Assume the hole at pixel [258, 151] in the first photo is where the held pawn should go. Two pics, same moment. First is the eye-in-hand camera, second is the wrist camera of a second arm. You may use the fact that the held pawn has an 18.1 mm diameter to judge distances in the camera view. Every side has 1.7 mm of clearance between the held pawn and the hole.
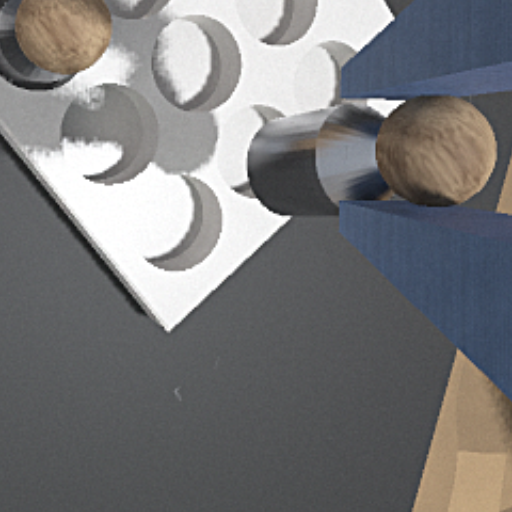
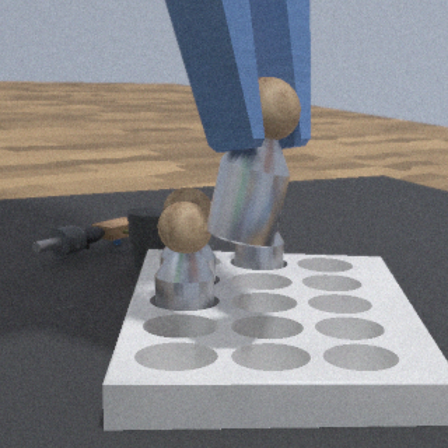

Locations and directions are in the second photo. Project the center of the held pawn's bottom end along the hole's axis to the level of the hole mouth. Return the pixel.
(237, 348)
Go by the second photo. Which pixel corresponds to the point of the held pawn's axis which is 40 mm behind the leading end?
(273, 88)
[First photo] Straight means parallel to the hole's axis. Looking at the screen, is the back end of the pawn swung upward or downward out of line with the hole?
upward
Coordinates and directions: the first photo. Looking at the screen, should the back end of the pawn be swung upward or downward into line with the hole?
downward
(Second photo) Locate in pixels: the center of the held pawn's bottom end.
(240, 237)
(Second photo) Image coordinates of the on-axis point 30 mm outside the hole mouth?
(275, 250)
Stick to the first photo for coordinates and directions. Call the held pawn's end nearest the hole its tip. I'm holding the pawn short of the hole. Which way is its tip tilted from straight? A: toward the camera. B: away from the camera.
A
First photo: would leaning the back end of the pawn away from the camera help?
no
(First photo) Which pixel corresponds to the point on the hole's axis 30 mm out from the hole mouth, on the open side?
(332, 162)
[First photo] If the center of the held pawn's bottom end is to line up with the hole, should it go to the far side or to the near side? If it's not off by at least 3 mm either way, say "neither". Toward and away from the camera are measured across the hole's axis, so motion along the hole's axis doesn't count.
far side
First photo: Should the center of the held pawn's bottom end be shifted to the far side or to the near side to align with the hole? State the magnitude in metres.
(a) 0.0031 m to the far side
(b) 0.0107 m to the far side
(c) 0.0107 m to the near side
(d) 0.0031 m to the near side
b
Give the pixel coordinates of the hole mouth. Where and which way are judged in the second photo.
(271, 356)
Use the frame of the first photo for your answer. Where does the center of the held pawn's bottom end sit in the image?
(286, 167)
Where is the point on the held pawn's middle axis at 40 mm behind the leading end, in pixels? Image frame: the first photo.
(464, 147)
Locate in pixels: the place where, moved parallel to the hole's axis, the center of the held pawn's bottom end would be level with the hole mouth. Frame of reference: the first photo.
(214, 154)
